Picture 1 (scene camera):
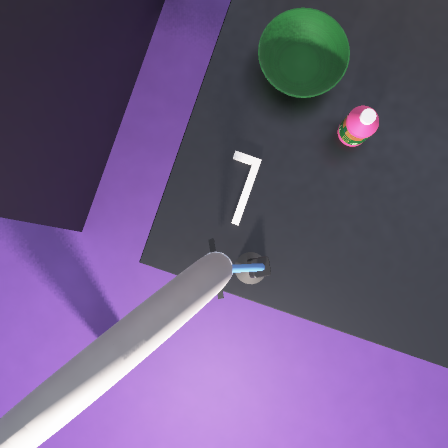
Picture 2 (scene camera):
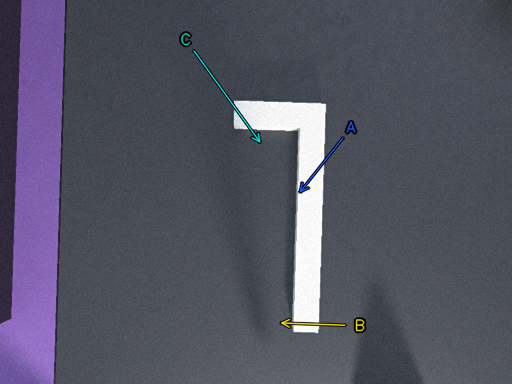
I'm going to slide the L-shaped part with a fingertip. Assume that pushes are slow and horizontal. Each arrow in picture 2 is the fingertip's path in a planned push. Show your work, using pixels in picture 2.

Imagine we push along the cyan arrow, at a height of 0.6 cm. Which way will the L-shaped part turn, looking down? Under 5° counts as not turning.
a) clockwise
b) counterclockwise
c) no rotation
Center of mass: (299, 193)
Path: (193, 50) to (259, 141)
Looking along the push, its line passes 0.1 cm right of the center of mass.
That leaves almost no lever to turn it.
Answer: c
